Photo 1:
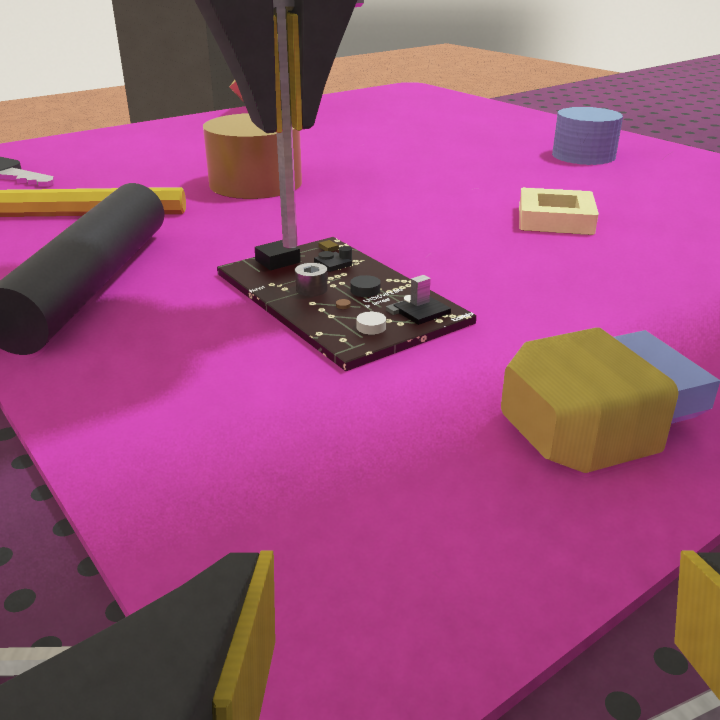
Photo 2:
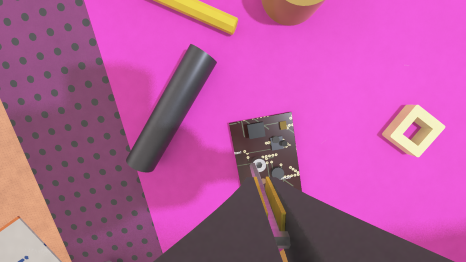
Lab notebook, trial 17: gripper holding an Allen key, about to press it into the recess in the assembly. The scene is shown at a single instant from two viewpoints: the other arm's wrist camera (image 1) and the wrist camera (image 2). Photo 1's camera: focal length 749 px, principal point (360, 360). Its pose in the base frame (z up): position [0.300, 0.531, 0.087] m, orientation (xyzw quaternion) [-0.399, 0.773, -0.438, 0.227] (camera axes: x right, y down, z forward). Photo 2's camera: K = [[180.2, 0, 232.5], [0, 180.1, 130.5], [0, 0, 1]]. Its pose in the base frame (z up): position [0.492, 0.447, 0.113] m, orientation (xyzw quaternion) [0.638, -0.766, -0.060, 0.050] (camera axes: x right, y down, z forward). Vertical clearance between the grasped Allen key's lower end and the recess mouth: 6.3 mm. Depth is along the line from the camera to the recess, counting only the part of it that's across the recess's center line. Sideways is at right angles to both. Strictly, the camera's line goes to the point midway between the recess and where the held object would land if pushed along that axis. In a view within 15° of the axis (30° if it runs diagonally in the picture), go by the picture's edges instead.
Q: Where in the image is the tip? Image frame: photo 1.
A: (290, 246)

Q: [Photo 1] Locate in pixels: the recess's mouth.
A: (311, 269)

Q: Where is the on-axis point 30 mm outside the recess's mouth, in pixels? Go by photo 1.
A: (306, 152)

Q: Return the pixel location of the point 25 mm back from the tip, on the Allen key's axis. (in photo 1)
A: (285, 146)

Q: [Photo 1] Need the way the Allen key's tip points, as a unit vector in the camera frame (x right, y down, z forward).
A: [0.00, 0.86, 0.51]

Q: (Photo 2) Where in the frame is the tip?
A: (252, 165)

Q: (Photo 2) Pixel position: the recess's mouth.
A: (259, 165)

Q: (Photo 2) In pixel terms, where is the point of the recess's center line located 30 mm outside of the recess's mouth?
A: (268, 189)

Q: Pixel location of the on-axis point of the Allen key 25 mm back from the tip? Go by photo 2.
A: (259, 185)

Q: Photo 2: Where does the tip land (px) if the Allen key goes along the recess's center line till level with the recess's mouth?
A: (251, 161)

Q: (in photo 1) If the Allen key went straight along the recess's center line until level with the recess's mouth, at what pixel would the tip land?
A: (291, 269)

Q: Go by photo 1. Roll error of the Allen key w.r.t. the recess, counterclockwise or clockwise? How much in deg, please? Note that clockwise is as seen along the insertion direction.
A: Can't tell exactly from this view: somewhere between 35° clockwise and 4° clockwise. I'd look again from closer, or from another side.

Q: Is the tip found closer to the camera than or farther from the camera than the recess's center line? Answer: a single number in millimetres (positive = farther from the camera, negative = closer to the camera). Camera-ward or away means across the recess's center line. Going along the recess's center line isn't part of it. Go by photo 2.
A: -3.7

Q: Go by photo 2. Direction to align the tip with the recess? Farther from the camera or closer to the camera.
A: Farther

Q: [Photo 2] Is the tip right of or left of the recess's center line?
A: Left

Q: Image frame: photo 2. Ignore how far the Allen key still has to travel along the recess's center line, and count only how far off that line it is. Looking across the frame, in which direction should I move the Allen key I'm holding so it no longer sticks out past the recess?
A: To the right.
